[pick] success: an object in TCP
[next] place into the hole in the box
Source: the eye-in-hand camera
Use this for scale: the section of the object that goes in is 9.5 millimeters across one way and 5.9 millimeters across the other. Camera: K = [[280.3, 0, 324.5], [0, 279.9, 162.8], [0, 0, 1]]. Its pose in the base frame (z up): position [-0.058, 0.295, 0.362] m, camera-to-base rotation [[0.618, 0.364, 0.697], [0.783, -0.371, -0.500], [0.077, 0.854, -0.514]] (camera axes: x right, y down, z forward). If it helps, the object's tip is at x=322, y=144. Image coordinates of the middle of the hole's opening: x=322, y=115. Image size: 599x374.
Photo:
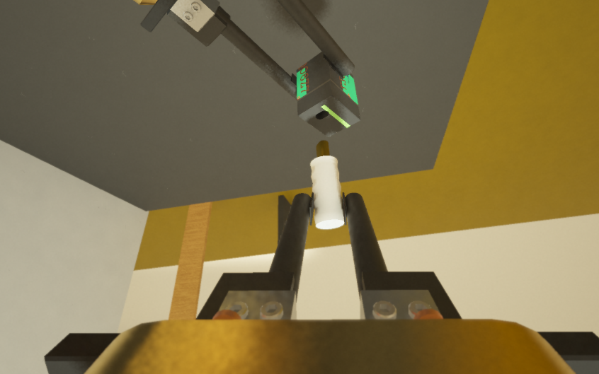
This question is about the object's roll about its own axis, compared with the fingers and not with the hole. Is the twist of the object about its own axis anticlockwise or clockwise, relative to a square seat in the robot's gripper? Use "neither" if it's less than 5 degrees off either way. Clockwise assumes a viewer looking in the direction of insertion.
Clockwise

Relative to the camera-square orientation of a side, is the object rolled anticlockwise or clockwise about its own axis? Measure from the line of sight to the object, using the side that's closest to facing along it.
Clockwise

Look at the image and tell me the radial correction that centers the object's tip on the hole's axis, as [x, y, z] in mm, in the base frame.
[2.8, -0.1, 0.0]

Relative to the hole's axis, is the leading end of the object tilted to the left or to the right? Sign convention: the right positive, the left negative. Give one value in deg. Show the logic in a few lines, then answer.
Leading end at x=322, y=144
30 mm back along its center line: x=326, y=190
If it were straight, that would be at x=325, y=190
The difference has a component of 1.0 px to the right
At about 1.85 px/mm, that's 1.0 / 1.85 = 0.5 mm
Its back end leans asin(0.5 / 30) = 1° that way, so its leading end points to the left
So: -1

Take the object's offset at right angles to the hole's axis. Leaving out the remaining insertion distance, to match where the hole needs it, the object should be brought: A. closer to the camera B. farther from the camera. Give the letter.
B

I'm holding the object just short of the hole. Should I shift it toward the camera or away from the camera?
I should shift it away from the camera.

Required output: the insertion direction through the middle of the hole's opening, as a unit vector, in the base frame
[0.00, 0.01, -1.00]

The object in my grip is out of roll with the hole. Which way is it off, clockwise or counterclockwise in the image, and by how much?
Counterclockwise, by 26°.

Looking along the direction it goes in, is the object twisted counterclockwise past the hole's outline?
Yes.

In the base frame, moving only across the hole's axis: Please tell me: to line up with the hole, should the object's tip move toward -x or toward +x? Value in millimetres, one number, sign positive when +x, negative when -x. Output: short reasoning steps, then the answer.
Move to the right ≈ 1.6 mm, along [0.59, 0.81, 0.01]
Move away from the viewer ≈ 2.3 mm, along [0.81, -0.59, -0.01]
x: 1.6 × 0.59 + 2.3 × 0.81 = 2.8 mm
So: 2.8
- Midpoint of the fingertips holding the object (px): x=328, y=200
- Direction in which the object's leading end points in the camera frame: [-0.09, -0.87, 0.49]
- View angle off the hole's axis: 50 degrees

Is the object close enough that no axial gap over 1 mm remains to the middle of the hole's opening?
No
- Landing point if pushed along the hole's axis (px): x=319, y=112
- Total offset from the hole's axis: 2.8 mm
